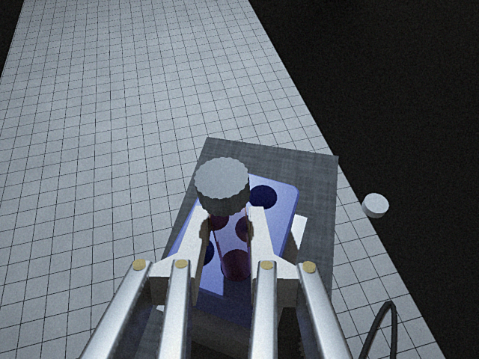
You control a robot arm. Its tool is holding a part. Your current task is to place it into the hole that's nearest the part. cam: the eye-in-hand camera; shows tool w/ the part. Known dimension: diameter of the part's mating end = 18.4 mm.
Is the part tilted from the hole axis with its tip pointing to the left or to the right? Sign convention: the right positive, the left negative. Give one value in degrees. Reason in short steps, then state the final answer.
Tip at (237, 268)
50 mm back along its center line: (229, 225)
If it were straight, that would be at (234, 232)
The difference has a component of 4.0 px to the left
At about 1.99 px/mm, that's 4.0 / 1.99 = 2.0 mm
Its back end leans asin(2.0 / 50) = 2° that way, so its tip points to the right
Final answer: 2
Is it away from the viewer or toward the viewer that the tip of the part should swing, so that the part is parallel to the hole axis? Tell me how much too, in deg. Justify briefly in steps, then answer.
If it were straight, the part would be seen about 20° from end-on
It's seen about 25° from end-on
Its back end leans 25 - 20 = 5° away from the viewer, so its tip points toward the viewer
Final answer: Away, 5°
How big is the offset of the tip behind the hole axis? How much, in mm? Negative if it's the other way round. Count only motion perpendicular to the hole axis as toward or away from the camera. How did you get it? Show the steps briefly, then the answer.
Tip at (237, 268), hole at (237, 264)
Gap along the axis ≈ 4.3 mm
Pushed straight in, it lands at (237, 270)
Its miss has a component of 5.6 px toward the viewer
Scale that way ≈ 1.52 px/mm
Offset = 5.6 / 1.52 = 3.7 mm
Final answer: -3.7
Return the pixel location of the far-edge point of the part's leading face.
(236, 256)
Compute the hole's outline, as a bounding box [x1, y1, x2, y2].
[220, 249, 253, 281]
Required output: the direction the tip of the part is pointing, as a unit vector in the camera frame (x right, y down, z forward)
[0.07, 0.64, 0.76]
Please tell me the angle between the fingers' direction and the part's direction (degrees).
64°
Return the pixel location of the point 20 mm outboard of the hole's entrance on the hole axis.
(236, 252)
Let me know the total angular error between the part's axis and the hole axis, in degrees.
5°
